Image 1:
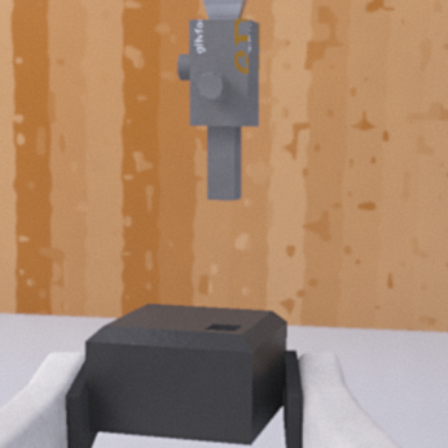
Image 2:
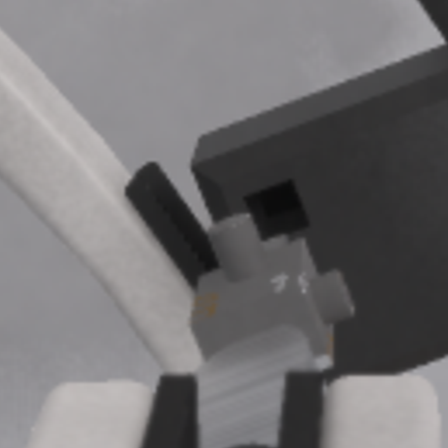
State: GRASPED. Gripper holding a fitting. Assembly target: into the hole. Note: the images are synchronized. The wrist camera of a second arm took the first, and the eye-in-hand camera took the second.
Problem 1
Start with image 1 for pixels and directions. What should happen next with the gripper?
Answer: It's lined up and straight, so slide it straight in.

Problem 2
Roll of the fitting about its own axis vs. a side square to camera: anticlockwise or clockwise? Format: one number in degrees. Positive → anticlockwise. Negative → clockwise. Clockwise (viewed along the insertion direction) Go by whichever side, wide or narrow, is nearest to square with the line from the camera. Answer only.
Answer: -15

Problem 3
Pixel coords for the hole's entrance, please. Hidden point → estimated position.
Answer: (223, 327)

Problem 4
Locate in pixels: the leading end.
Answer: (224, 199)

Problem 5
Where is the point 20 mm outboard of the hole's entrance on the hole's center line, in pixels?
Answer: (225, 197)

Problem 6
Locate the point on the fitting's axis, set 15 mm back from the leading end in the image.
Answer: (224, 98)

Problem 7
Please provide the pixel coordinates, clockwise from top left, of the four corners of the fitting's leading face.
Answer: (207, 200), (214, 198), (241, 198), (234, 200)

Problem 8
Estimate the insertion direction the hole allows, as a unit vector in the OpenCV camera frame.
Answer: [-0.02, 0.99, 0.17]

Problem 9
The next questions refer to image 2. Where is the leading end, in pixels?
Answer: (271, 264)

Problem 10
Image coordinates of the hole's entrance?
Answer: (277, 211)

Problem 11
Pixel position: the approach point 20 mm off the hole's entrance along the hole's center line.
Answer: (268, 263)

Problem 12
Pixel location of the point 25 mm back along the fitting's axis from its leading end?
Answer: (261, 341)

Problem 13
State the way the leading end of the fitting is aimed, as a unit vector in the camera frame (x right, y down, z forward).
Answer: [-0.01, -0.21, 0.98]

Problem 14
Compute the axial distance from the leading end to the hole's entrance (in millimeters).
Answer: 20 mm

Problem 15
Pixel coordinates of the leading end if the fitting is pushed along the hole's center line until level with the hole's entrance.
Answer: (279, 212)

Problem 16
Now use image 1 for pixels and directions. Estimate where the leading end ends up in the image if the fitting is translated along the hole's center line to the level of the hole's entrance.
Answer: (223, 327)

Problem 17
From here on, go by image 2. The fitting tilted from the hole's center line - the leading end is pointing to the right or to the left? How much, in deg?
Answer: 0°

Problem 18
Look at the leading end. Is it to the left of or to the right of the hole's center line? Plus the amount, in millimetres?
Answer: 0 mm
